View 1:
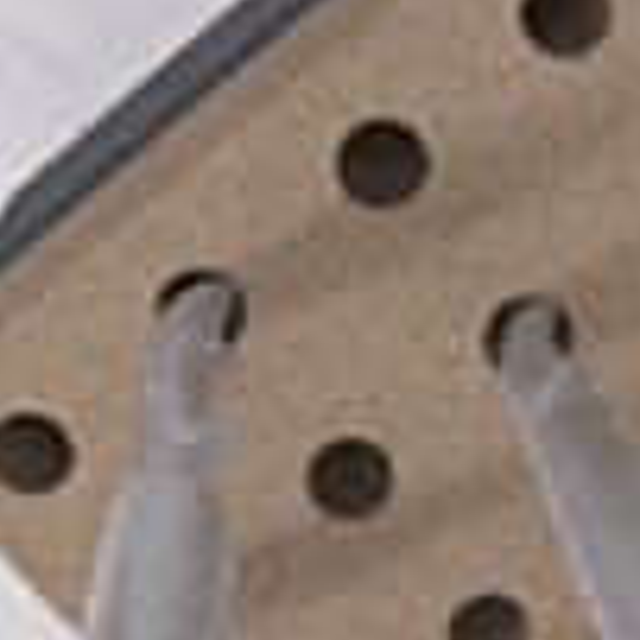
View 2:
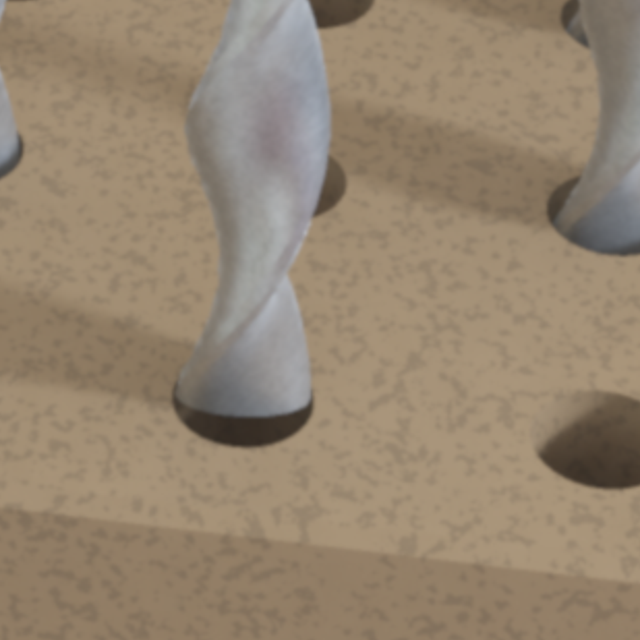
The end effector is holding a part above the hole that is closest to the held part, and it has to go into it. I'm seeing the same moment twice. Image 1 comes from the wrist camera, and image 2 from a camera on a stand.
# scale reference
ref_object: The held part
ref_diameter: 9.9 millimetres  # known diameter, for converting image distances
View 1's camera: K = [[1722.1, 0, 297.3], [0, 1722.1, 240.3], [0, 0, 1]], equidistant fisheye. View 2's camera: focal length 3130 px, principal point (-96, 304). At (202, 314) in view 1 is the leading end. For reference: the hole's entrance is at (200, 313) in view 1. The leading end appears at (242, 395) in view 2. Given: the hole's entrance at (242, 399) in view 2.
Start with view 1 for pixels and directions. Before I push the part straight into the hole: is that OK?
Yes. It's lined up and straight, so guide it straight in.
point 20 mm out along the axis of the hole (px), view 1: (193, 368)
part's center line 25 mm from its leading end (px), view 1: (192, 385)
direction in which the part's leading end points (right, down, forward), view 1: [-0.01, -0.23, 0.97]
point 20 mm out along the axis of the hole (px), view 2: (254, 186)
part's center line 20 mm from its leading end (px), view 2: (254, 183)
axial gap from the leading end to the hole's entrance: 0 mm
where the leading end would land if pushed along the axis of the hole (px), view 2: (242, 397)
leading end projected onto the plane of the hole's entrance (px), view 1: (202, 314)
